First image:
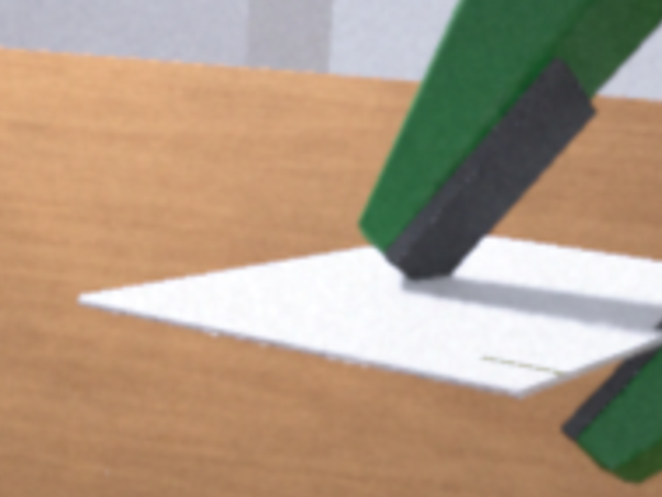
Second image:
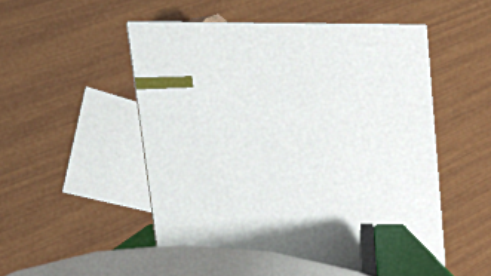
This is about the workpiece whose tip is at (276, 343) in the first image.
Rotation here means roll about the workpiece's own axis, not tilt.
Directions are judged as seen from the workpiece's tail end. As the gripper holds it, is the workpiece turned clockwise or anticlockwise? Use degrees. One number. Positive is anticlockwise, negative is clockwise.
-30
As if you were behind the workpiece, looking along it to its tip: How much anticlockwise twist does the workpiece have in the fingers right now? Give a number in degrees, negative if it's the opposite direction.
-30
